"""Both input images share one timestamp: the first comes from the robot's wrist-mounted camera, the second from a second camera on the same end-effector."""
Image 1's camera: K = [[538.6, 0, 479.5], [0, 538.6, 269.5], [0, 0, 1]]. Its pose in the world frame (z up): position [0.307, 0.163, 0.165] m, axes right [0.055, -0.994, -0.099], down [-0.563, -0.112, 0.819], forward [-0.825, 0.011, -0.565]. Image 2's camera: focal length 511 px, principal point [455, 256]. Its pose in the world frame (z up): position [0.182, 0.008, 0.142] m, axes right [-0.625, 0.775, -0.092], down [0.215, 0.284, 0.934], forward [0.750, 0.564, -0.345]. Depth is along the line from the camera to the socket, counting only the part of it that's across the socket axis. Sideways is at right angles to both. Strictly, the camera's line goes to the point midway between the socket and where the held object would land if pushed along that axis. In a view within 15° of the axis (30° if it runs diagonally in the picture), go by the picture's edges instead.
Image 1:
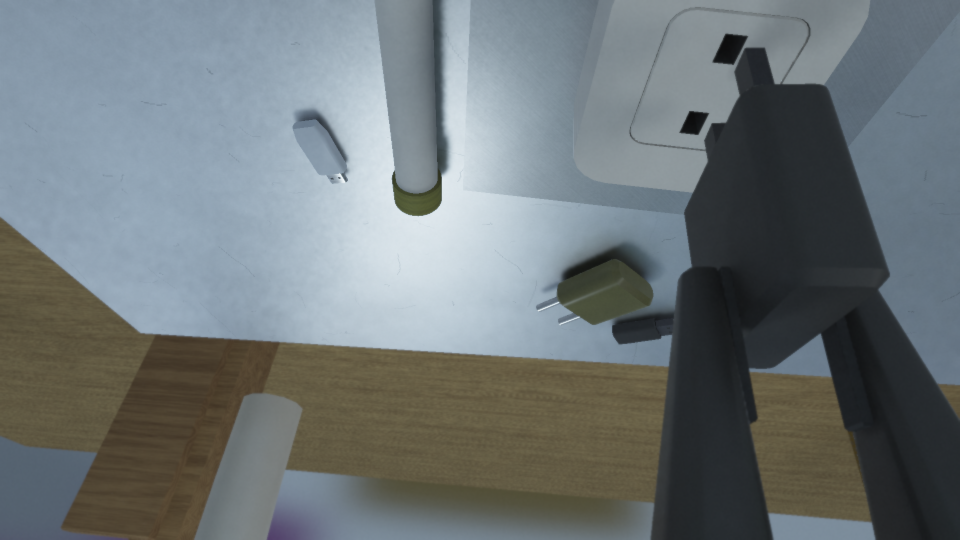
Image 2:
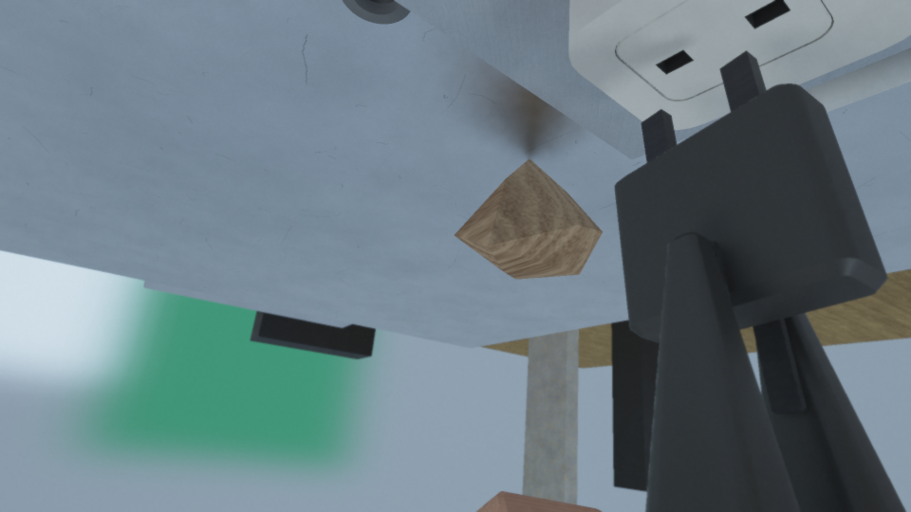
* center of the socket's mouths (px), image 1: [710, 88]
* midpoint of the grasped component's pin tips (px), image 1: [731, 97]
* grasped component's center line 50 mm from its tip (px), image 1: [773, 294]
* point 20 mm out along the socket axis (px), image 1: [723, 143]
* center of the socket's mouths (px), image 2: [717, 39]
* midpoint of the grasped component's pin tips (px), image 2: [693, 91]
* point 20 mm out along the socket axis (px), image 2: [725, 109]
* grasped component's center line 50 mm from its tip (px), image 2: [734, 279]
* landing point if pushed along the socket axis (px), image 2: [690, 53]
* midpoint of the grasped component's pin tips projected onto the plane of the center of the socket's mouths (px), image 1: [723, 66]
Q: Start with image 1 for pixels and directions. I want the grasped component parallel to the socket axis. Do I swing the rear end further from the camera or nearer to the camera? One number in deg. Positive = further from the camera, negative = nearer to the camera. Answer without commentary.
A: -7
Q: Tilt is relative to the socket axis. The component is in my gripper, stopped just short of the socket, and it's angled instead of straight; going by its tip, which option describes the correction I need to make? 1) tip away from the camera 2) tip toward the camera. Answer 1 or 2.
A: 1
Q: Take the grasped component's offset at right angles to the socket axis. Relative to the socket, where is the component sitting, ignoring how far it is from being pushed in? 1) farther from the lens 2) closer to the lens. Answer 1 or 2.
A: 2
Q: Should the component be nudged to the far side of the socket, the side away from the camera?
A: Yes
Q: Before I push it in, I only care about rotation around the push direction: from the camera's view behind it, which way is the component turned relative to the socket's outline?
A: Counterclockwise
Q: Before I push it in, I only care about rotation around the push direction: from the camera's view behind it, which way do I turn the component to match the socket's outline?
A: Clockwise
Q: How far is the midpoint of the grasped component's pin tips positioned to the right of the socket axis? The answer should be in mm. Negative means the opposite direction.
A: +3.8
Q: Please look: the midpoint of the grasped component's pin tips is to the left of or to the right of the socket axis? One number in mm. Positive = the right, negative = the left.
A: +3.8
